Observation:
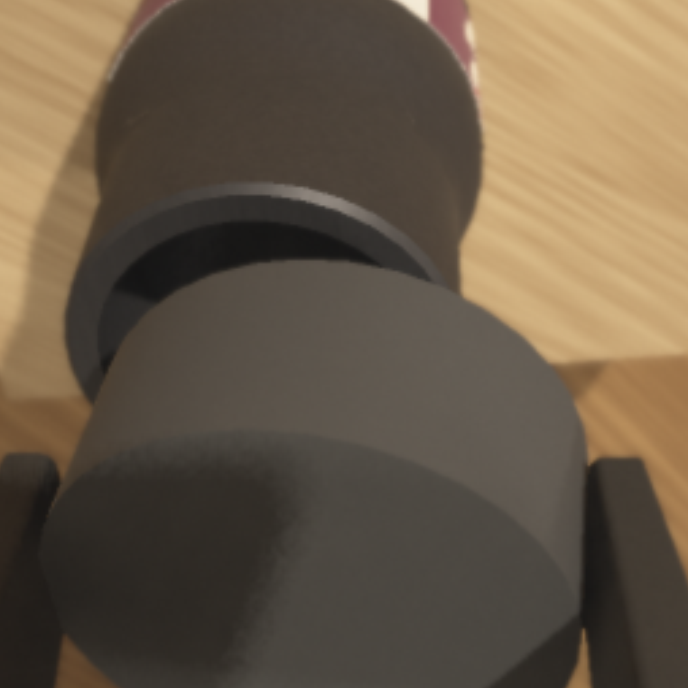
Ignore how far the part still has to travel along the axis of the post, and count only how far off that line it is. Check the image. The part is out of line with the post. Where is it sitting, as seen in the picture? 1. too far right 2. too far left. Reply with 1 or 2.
1
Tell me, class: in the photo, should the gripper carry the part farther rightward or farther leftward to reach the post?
It should carry it farther leftward.
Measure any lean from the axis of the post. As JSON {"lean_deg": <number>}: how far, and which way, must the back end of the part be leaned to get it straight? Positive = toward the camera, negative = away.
{"lean_deg": 2}
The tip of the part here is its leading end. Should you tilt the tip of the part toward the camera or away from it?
away
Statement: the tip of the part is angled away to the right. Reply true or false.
true
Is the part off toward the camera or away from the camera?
away from the camera
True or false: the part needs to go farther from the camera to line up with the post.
False
